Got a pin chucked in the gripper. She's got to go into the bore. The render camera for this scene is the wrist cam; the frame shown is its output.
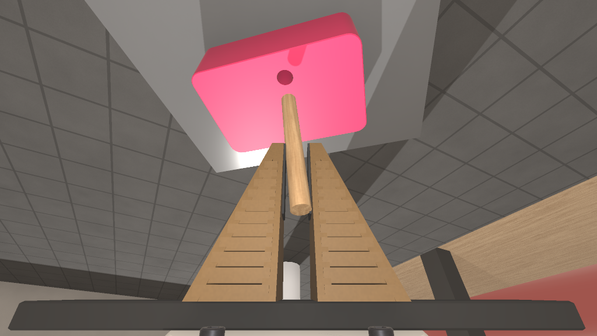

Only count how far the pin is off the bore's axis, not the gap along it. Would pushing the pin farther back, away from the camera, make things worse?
Yes

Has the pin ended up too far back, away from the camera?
Yes

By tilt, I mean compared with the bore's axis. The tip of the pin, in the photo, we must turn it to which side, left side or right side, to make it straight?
right

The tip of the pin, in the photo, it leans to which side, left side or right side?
left

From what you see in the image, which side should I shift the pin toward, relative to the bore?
The left

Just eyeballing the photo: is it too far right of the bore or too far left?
It's too far right.
